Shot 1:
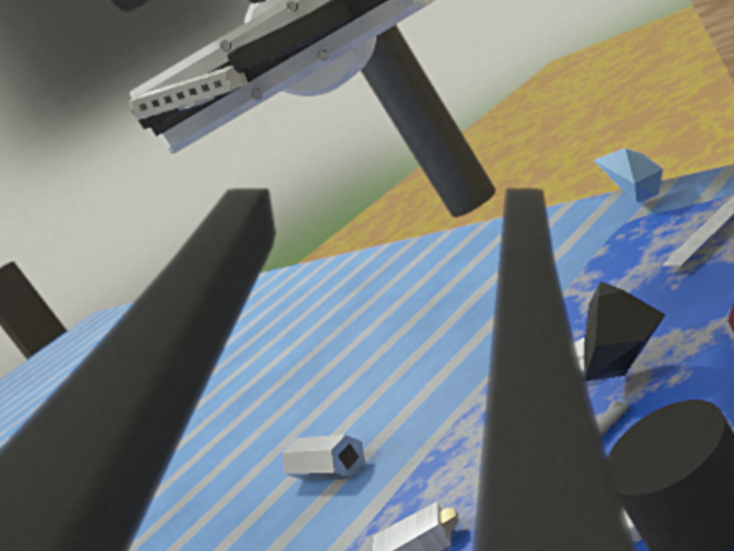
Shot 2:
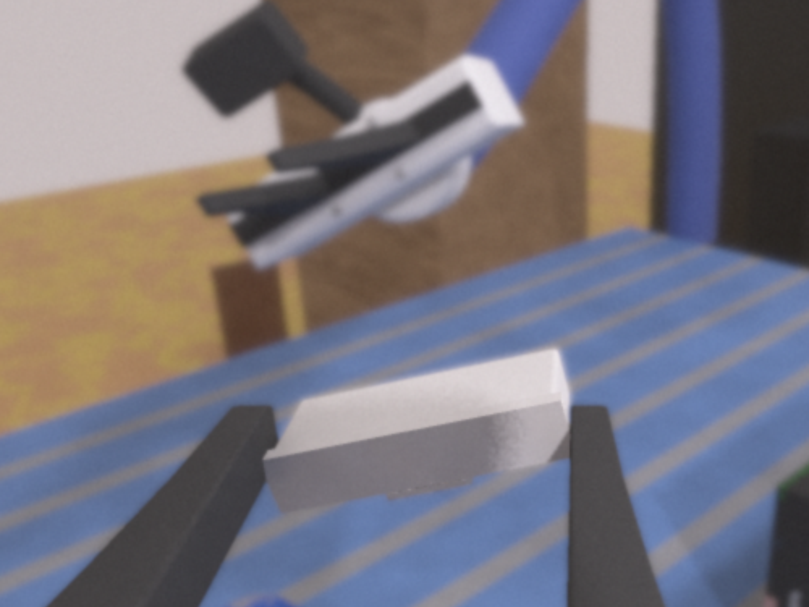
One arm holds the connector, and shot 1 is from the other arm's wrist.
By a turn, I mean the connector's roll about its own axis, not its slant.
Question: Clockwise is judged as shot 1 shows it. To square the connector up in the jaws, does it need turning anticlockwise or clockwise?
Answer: Anticlockwise
